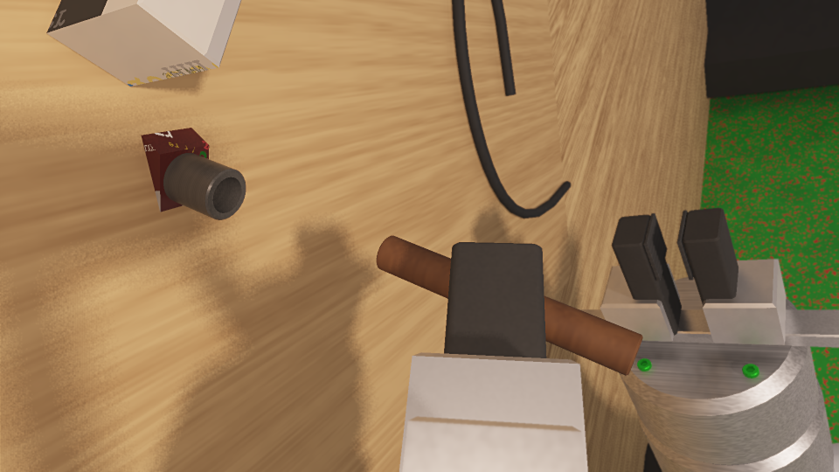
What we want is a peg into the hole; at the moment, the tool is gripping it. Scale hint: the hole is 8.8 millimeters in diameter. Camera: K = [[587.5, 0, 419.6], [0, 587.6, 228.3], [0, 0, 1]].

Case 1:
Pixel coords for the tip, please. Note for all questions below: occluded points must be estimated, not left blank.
(385, 251)
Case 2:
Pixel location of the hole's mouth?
(227, 195)
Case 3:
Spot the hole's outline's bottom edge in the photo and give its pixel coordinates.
(220, 212)
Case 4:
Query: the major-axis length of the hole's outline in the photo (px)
38
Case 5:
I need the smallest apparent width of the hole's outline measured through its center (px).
26
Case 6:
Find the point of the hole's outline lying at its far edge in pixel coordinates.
(239, 199)
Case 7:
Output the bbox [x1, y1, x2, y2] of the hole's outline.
[213, 177, 241, 212]
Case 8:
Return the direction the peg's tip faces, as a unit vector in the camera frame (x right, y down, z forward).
[-0.85, -0.33, 0.41]
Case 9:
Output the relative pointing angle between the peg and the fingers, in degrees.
65
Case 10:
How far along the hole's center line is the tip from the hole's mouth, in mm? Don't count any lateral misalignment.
42.9 mm
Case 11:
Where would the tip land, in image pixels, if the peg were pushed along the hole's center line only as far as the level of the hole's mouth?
(232, 190)
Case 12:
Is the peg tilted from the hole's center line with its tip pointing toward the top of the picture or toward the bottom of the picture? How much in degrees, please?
1° up
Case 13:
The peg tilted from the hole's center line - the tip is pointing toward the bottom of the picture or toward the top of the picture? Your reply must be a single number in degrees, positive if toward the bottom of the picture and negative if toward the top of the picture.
-1
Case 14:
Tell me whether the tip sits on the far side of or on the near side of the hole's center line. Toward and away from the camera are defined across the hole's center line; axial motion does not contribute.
far side
